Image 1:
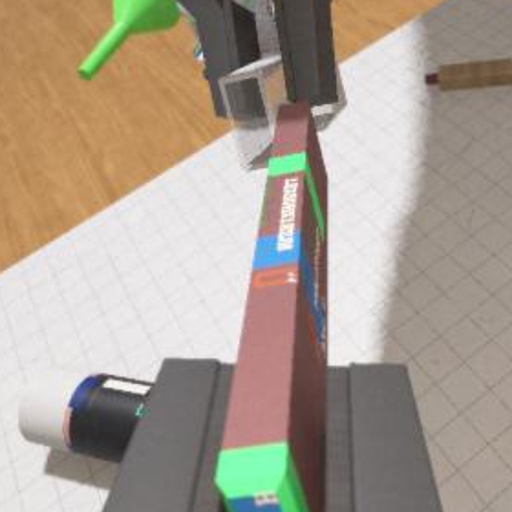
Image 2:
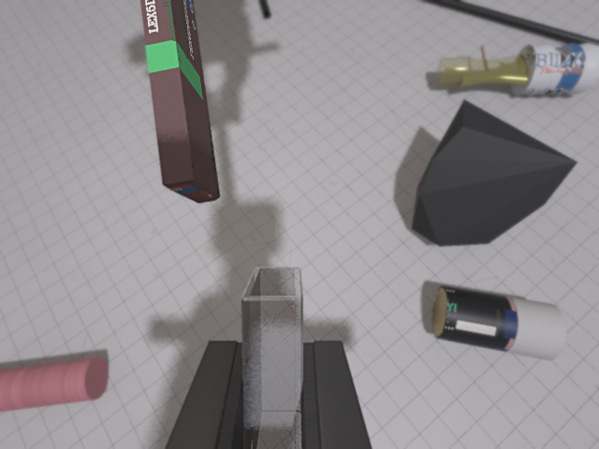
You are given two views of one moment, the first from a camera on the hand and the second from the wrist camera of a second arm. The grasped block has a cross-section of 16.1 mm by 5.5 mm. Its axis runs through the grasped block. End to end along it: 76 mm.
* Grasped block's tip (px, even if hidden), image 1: (304, 140)
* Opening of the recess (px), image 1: (251, 122)
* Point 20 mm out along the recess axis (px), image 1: (215, 147)
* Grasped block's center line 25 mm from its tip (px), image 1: (298, 214)
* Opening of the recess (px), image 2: (275, 279)
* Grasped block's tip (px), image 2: (195, 195)
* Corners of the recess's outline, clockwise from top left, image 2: (260, 267), (294, 267), (295, 295), (249, 295)
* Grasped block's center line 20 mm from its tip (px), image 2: (182, 97)
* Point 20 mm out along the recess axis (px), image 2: (274, 173)
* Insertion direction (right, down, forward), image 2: [0.00, 0.99, 0.13]
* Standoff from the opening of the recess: 15.8 mm
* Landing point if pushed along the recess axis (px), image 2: (198, 276)
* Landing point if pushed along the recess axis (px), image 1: (323, 120)
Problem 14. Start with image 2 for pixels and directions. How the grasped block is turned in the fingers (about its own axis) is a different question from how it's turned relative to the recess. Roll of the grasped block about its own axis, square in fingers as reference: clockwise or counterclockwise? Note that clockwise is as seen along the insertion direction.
Counterclockwise
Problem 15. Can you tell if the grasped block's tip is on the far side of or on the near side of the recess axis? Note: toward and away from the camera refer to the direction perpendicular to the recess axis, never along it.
Far side
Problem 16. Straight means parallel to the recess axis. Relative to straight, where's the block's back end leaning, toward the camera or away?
It's leaning away from the camera.
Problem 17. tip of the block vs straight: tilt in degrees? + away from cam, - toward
-15.2°
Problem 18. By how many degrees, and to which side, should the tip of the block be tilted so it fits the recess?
6.7° to the left
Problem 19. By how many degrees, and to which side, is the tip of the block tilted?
6.7° to the right
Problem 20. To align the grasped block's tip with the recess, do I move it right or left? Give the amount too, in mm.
Right, 14.7 mm
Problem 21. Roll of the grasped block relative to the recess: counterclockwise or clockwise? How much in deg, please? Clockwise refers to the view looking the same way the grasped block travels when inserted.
Clockwise, 3.2°
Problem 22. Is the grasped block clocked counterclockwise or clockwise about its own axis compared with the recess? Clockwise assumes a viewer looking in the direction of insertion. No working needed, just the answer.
Clockwise
